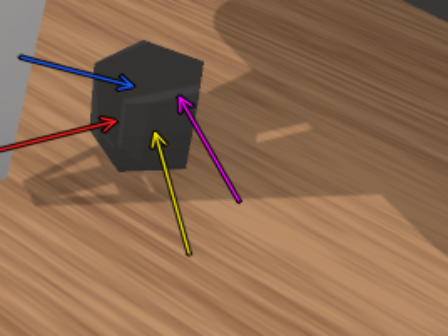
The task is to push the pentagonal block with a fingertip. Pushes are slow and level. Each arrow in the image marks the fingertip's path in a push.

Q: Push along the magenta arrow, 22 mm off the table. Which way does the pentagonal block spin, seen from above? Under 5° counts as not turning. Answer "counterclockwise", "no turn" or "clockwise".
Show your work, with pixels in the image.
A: The push goes from (239, 201) to (179, 97).
In the image, it goes mostly up.
The center of mass is at (148, 107). Projected to the push's height, it's at (151, 85).
The push's line passes right of the center of mass.
Pushing up, right of the center of mass, turns it counterclockwise.
Answer: counterclockwise
